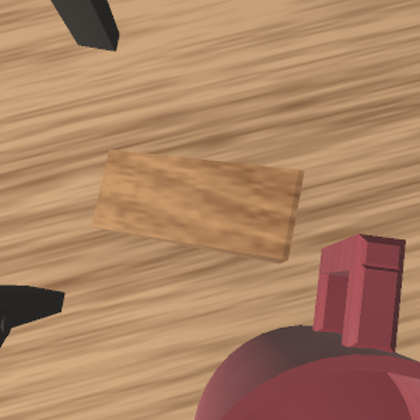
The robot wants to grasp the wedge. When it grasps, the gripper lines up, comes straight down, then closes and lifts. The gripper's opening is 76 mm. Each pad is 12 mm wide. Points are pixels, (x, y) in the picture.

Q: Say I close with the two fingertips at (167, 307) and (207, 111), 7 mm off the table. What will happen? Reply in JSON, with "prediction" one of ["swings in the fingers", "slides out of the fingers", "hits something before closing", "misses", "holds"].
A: {"prediction": "holds"}
